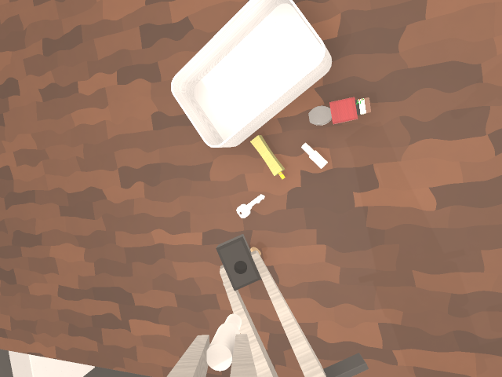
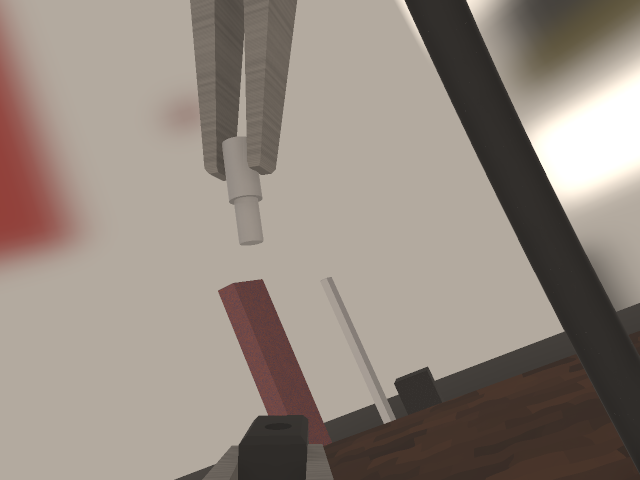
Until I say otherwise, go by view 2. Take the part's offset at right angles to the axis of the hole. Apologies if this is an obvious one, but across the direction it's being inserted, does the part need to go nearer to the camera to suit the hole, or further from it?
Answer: further

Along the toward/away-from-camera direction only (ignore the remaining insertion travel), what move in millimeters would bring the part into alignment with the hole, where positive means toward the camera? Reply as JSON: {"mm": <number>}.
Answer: {"mm": -14}

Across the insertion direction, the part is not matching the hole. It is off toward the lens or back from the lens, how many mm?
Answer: Toward the lens, 14 mm.

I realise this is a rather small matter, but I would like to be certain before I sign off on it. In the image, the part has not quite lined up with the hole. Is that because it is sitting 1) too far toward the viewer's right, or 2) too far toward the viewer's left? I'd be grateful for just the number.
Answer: 2

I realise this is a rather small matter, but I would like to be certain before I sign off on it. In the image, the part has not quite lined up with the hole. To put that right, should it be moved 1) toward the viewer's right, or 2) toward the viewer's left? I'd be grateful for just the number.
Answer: 1

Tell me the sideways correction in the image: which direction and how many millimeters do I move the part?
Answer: Right, 11 mm

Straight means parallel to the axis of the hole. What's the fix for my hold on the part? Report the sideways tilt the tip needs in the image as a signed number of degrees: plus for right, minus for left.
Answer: -8°
